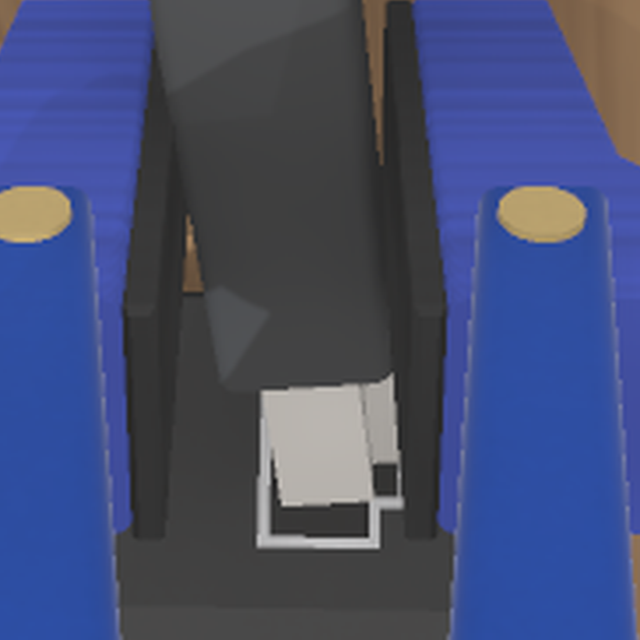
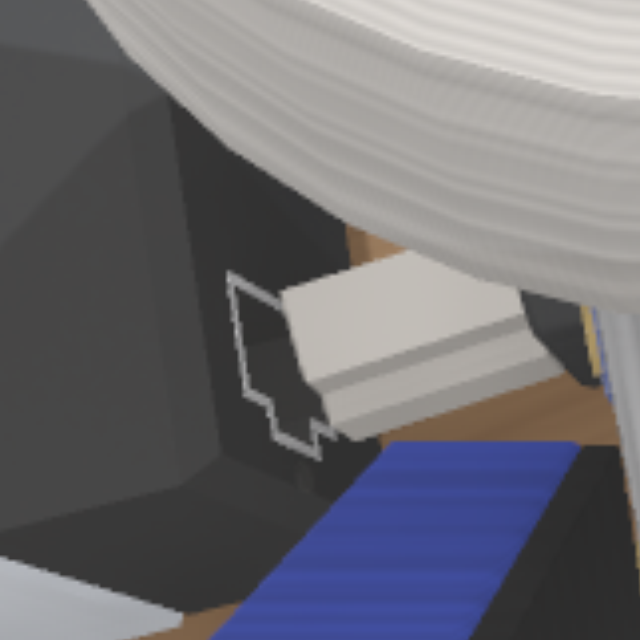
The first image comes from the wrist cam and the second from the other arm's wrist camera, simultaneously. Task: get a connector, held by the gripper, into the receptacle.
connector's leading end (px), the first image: (327, 441)
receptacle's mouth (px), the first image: (319, 463)
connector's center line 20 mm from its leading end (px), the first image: (299, 251)
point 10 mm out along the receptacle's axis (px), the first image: (321, 386)
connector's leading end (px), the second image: (318, 359)
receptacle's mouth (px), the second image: (282, 358)
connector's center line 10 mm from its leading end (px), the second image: (464, 313)
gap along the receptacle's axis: 2.2 mm
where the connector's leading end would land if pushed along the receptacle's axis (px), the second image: (287, 367)
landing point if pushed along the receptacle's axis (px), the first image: (326, 456)

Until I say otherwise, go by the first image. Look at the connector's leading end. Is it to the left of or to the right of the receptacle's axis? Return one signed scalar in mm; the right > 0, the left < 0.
0.6

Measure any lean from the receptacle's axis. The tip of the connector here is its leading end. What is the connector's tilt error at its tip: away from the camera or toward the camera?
The tip is off by 6.5° toward the camera.

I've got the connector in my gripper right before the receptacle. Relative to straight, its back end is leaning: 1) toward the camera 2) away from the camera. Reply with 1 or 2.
2

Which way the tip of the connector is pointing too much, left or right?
It points too much to the right.

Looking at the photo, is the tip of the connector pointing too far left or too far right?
It's pointing too far right.
